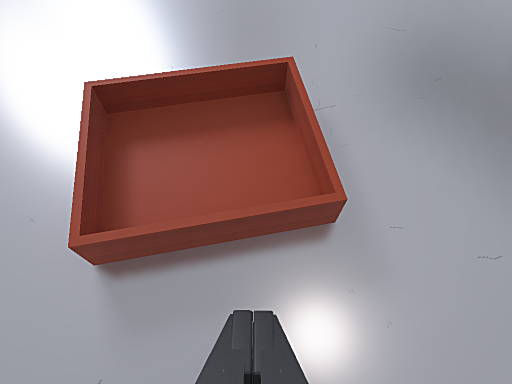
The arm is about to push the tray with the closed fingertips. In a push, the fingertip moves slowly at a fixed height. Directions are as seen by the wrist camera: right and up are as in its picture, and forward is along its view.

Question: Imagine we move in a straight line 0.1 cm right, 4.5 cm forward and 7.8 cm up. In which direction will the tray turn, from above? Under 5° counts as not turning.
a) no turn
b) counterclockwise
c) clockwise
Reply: b
